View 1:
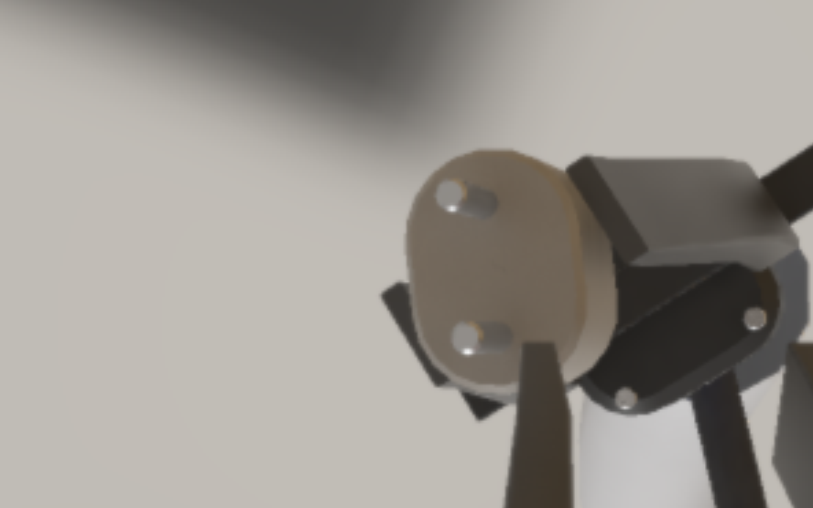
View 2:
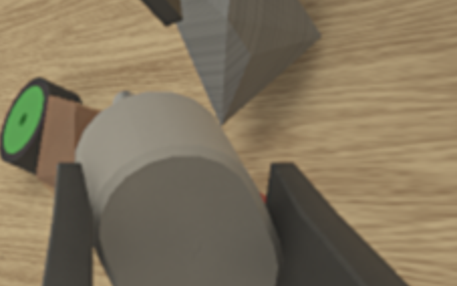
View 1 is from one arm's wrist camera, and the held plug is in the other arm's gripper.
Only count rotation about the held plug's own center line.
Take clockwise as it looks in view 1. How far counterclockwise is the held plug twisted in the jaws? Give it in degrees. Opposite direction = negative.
-26

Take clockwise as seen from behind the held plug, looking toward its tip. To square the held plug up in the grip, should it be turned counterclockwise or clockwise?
clockwise

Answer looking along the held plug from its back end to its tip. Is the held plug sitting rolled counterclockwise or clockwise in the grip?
counterclockwise

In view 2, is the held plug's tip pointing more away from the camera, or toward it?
away
